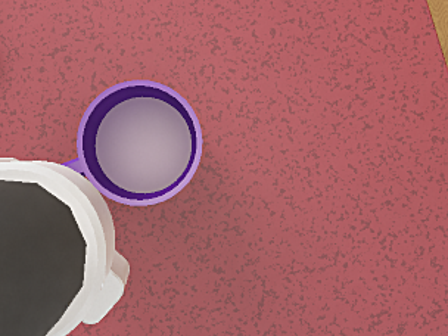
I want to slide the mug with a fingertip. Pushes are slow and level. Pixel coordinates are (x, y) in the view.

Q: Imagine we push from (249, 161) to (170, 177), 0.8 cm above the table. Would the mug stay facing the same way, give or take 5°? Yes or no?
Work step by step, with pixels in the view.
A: In the view, it goes mostly left.
The center of mass is at (134, 147).
The push's line passes below the center of mass.
Pushing left, below the center of mass, turns it clockwise.
Answer: No
